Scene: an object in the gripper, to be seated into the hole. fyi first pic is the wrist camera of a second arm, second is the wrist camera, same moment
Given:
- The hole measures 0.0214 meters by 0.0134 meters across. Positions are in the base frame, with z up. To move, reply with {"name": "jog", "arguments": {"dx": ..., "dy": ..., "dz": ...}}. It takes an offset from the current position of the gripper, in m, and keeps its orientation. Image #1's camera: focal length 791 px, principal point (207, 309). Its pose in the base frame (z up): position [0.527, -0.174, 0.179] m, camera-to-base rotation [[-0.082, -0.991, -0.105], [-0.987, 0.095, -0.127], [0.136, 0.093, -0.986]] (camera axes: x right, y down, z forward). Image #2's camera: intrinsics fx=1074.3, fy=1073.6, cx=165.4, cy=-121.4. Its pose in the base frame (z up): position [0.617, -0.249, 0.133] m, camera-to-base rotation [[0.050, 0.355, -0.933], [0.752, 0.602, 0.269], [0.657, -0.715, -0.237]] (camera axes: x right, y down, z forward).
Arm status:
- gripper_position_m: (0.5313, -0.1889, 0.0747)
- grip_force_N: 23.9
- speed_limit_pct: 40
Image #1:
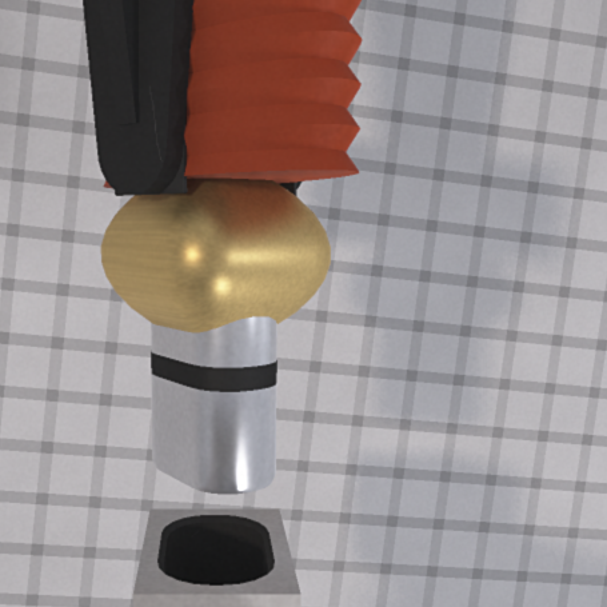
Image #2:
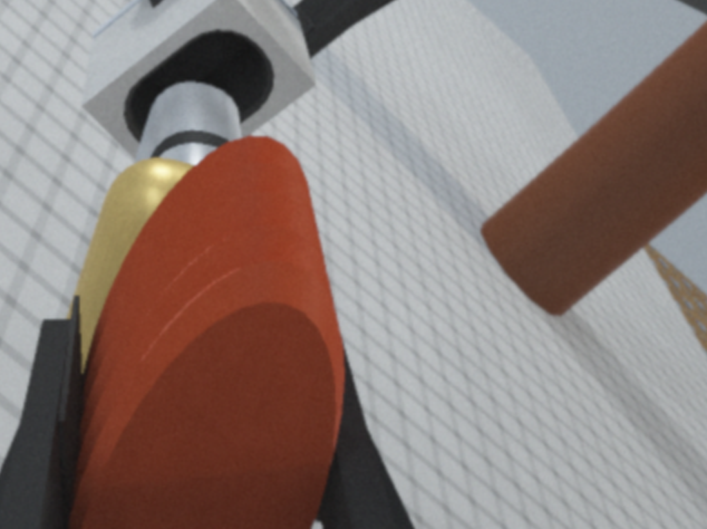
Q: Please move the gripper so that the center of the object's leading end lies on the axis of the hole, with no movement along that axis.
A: {"name": "jog", "arguments": {"dx": 0.0000, "dy": -0.0001, "dz": 0.0033}}
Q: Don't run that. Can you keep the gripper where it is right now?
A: {"name": "jog", "arguments": {"dx": 0.0000, "dy": 0.0000, "dz": 0.0000}}
